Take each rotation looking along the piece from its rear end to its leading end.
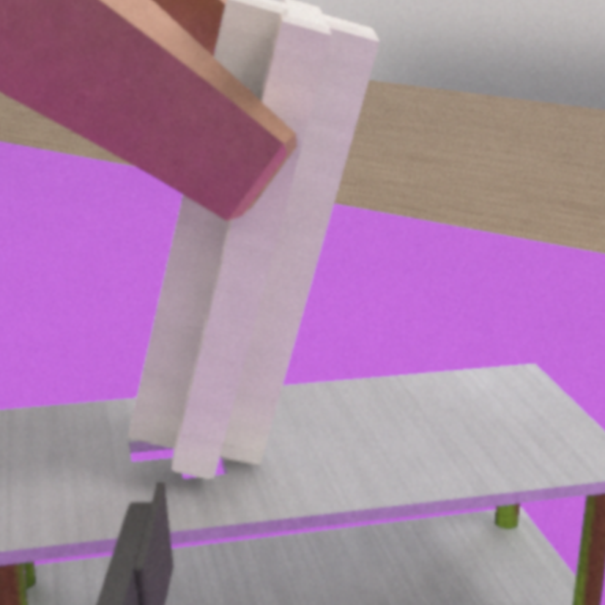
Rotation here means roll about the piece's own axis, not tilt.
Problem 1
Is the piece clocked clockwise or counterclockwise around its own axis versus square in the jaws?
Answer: Counterclockwise
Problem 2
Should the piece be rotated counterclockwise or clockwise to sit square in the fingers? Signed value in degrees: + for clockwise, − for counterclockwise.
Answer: 17
